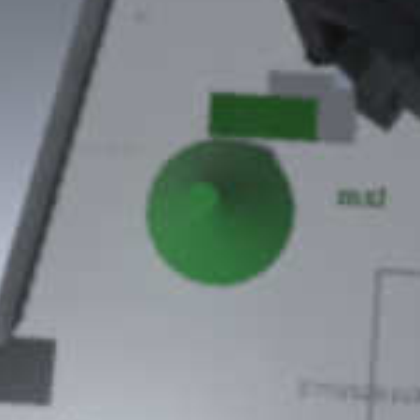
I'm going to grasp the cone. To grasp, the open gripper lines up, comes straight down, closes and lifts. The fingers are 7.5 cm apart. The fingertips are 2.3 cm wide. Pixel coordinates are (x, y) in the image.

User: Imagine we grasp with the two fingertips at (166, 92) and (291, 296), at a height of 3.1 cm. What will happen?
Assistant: It's held firmly, and lifts cleanly.
